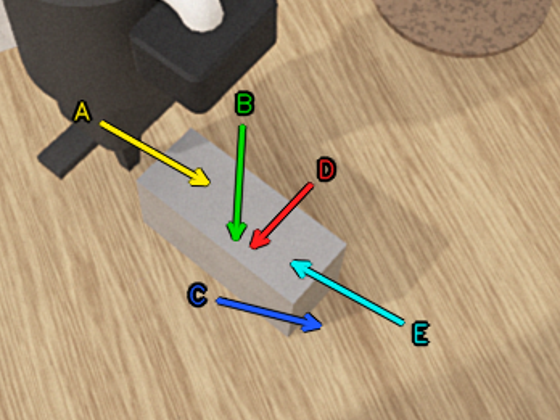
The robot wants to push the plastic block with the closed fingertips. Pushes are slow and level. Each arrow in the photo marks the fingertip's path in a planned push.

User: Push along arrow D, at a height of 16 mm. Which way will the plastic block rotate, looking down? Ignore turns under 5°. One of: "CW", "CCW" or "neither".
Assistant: CW
